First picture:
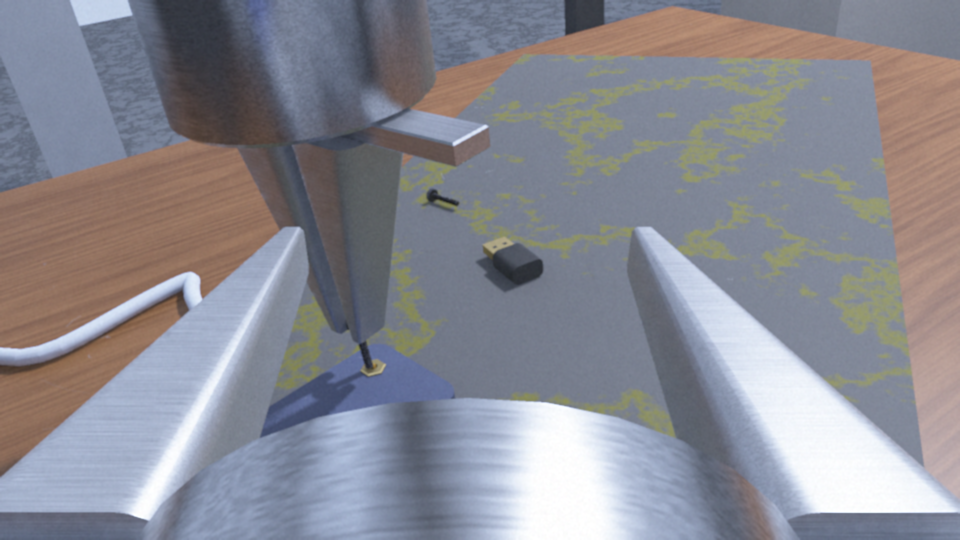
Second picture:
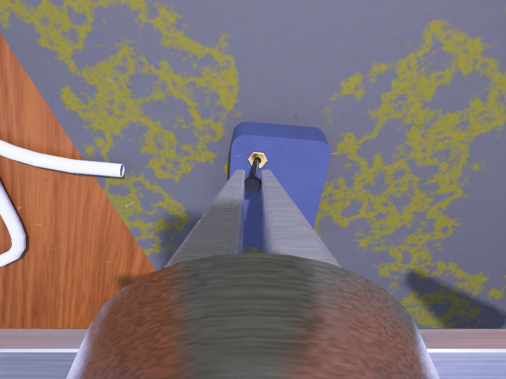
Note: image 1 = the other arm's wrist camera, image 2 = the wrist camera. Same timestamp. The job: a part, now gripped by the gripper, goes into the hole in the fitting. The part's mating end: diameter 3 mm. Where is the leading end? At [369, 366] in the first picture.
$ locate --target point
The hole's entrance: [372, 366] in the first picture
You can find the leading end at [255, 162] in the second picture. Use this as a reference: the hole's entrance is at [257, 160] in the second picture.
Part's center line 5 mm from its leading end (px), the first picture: [365, 354]
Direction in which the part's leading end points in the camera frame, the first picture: [0.17, 0.86, 0.49]
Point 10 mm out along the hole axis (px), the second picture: [257, 171]
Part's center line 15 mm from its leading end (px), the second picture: [253, 180]
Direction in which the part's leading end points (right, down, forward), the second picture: [0.08, -0.55, 0.83]
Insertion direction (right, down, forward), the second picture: [0.00, -0.54, 0.84]
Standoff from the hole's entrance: 0 mm
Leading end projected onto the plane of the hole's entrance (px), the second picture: [255, 162]
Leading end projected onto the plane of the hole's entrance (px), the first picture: [369, 367]

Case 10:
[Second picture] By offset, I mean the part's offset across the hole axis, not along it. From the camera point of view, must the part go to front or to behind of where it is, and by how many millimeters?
To front, 1 mm

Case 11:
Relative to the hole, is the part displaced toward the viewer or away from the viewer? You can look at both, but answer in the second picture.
Away from the viewer

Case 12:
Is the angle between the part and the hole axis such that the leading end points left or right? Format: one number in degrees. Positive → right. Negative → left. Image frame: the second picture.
5

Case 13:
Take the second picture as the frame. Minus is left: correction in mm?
1 mm

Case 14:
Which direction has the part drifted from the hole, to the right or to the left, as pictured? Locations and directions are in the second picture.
It has drifted to the left.

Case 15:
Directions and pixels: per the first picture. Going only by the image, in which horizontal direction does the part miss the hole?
Leftward

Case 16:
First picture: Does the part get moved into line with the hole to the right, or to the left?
right
